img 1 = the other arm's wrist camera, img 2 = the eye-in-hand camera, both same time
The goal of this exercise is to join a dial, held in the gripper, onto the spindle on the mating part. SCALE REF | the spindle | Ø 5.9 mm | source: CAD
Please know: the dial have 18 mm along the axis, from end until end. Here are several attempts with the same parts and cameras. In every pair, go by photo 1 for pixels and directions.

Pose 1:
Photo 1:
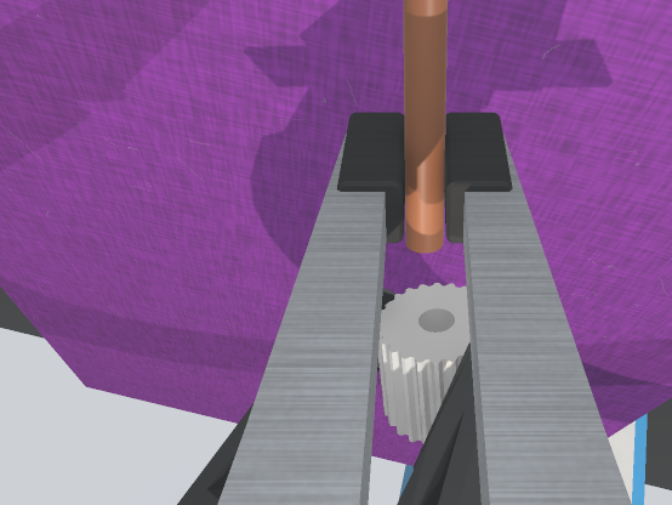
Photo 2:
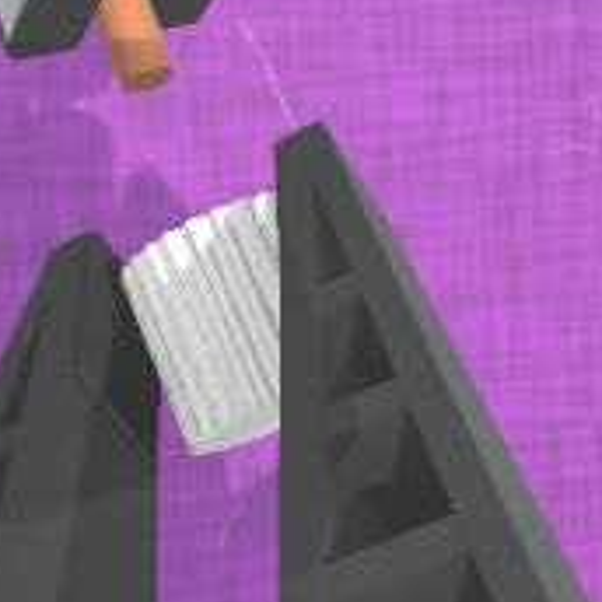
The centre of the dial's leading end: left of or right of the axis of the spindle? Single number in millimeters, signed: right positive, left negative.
2
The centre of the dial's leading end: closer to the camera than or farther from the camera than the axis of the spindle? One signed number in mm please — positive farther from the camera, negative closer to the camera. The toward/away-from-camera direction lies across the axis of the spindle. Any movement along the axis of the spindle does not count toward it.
2
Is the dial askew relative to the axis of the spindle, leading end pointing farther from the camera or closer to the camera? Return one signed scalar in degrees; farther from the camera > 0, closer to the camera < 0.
1
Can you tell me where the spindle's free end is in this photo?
(424, 242)
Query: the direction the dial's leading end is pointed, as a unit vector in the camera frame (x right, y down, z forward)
[-0.06, -0.89, -0.46]

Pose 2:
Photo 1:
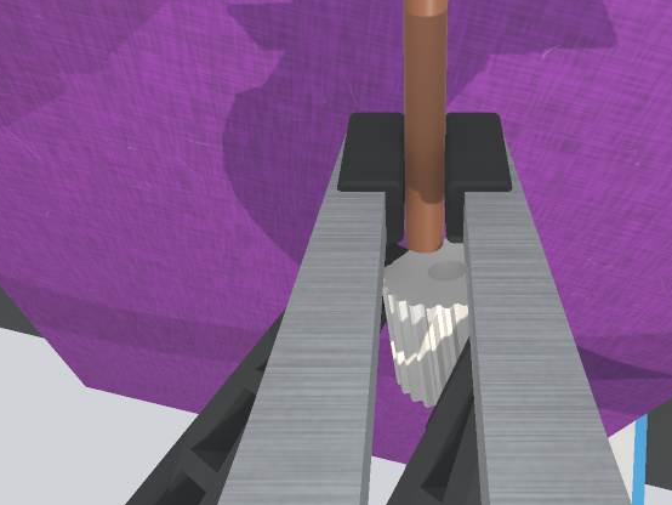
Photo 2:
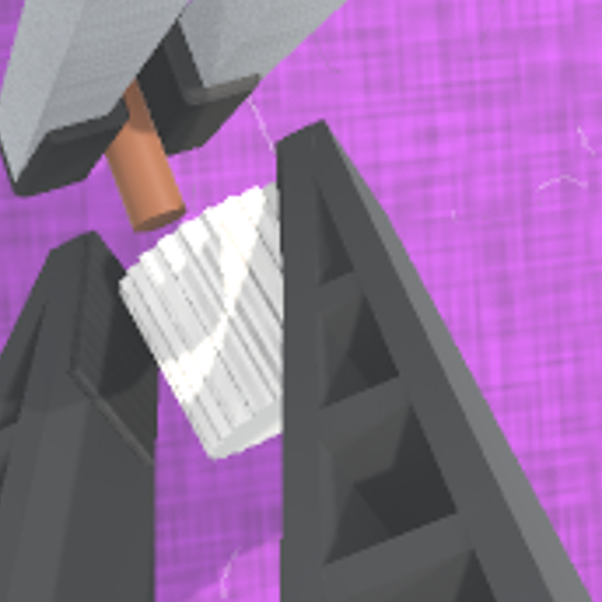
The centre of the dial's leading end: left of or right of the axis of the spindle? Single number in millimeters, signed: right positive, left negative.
4
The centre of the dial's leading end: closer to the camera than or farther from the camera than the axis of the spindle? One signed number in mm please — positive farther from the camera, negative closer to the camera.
-2
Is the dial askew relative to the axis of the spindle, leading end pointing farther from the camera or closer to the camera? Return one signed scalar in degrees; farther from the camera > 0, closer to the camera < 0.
6
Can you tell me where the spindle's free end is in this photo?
(424, 242)
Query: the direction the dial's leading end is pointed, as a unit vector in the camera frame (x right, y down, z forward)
[-0.12, -0.92, -0.38]

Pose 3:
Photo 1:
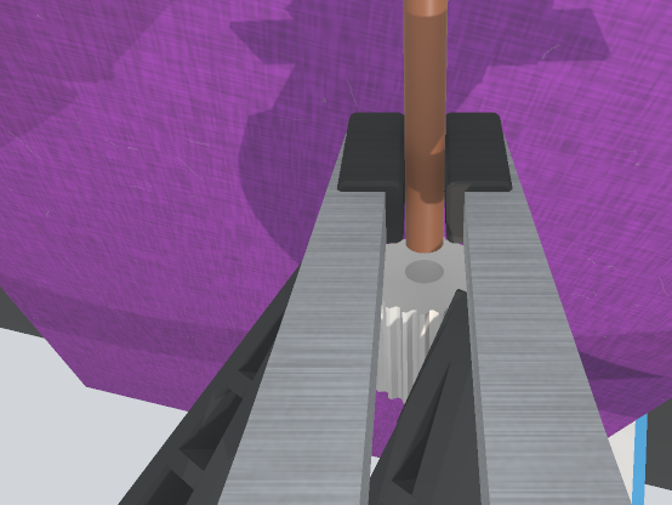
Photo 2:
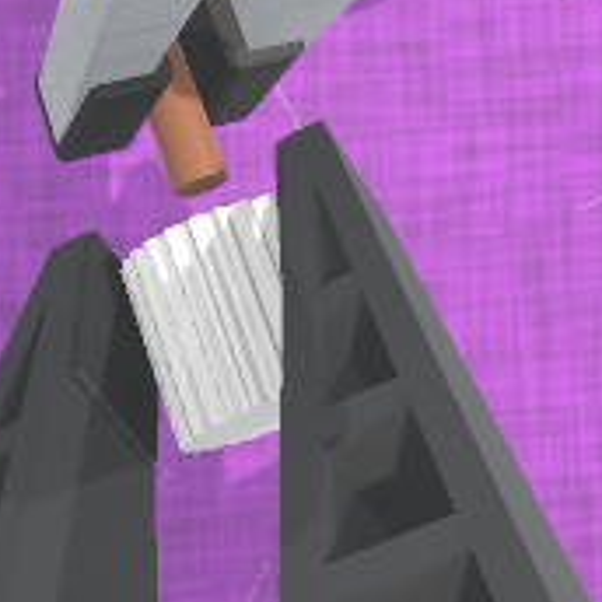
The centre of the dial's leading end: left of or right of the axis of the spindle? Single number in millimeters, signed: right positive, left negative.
0
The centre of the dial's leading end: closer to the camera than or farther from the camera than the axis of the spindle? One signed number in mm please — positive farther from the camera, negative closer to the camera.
0
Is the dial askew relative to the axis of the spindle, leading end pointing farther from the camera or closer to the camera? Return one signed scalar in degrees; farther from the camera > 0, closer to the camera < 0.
0
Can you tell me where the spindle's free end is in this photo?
(424, 242)
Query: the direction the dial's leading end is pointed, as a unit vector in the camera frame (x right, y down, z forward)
[0.00, -0.88, -0.47]
